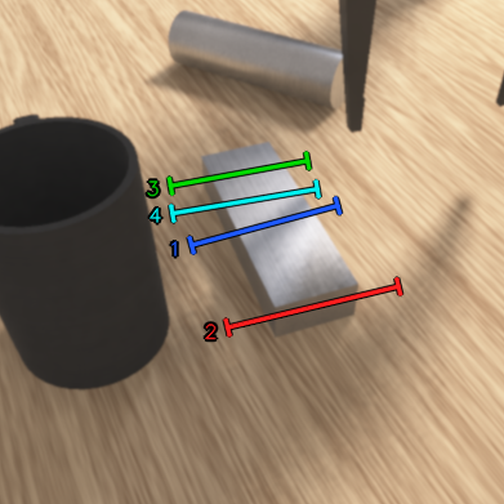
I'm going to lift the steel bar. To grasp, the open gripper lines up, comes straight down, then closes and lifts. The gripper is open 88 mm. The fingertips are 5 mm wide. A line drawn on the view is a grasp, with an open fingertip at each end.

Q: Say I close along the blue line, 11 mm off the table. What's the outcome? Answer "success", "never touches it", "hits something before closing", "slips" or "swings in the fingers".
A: success
